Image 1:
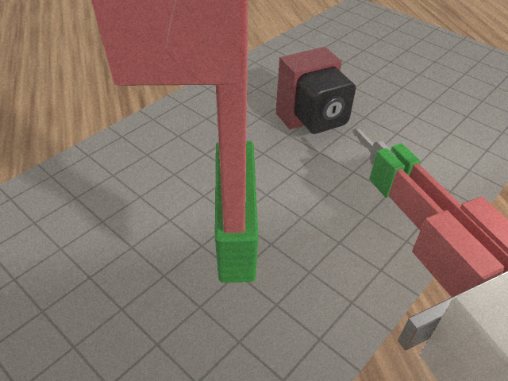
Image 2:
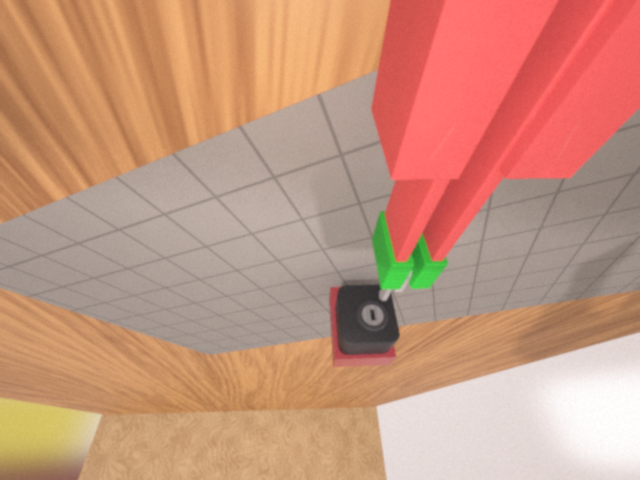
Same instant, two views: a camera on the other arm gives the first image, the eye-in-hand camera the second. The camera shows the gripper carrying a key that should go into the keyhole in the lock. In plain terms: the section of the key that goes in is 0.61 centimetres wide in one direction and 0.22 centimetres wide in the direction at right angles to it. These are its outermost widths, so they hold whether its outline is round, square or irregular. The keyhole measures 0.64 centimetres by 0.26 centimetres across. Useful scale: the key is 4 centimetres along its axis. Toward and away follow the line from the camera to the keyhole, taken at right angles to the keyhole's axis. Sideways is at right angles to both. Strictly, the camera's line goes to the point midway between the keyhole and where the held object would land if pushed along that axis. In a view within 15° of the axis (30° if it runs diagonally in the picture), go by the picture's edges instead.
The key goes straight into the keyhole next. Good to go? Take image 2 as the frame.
Yes. It's lined up and straight, so slide it straight in.
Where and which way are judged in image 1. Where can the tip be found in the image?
(354, 130)
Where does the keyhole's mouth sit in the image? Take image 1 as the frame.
(334, 109)
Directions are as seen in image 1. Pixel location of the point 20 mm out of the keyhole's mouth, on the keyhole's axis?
(350, 126)
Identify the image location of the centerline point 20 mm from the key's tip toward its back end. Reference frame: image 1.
(372, 148)
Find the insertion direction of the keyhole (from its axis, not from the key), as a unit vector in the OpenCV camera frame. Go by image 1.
[-0.43, -0.65, 0.62]
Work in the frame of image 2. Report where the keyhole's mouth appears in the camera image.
(372, 314)
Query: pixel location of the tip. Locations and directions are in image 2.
(381, 297)
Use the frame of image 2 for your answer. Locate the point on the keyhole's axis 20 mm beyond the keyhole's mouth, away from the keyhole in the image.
(379, 300)
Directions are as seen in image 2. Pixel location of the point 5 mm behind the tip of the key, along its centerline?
(383, 292)
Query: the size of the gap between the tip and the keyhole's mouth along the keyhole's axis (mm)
24 mm
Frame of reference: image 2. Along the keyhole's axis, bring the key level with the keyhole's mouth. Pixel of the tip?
(372, 314)
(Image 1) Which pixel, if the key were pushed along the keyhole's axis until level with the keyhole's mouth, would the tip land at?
(333, 109)
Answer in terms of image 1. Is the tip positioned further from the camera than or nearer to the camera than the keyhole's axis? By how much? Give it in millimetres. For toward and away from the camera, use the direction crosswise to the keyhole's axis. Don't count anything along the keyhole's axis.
0 mm
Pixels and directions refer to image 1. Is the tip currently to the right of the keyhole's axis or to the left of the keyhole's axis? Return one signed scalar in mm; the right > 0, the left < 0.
0
